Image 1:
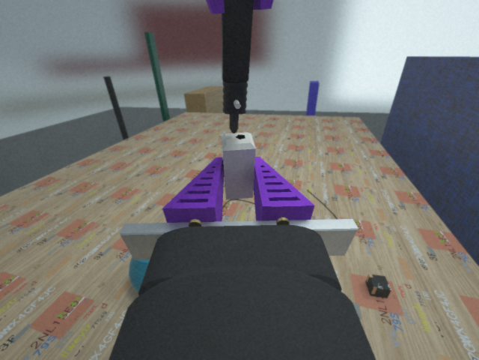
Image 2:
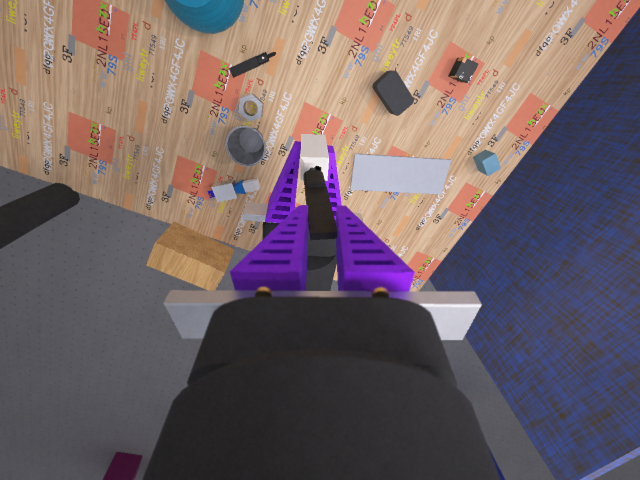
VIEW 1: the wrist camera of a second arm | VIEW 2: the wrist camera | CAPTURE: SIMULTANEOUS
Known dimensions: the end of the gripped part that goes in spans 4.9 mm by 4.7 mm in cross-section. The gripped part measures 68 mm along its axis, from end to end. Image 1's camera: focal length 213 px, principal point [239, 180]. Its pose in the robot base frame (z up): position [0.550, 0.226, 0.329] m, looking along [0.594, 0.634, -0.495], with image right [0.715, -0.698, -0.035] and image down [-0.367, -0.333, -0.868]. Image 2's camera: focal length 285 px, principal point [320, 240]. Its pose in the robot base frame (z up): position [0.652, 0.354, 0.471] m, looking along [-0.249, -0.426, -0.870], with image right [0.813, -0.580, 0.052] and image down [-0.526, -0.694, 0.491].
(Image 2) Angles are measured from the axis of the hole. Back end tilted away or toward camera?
toward
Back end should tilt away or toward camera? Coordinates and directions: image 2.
away
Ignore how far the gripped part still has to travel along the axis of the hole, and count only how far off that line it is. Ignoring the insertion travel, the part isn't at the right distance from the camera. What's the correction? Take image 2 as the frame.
Move it farther from the camera.
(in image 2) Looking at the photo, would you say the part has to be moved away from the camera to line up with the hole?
Yes
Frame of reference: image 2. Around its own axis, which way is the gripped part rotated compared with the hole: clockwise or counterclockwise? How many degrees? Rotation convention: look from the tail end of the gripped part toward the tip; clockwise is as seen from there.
Hard to tell from this view: somewhere between 17° clockwise and 17° counterclockwise. A closer look or another angle would help.
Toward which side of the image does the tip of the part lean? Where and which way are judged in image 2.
Left
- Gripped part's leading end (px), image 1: [233, 132]
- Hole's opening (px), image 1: [240, 136]
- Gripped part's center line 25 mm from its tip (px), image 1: [235, 85]
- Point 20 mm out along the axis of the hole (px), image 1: [240, 101]
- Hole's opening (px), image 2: [317, 169]
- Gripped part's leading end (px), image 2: [311, 168]
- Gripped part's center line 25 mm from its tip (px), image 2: [315, 188]
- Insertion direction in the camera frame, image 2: [-0.05, -0.66, 0.75]
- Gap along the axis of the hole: 2 mm
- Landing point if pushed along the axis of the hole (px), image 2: [311, 167]
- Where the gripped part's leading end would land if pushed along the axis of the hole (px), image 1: [233, 135]
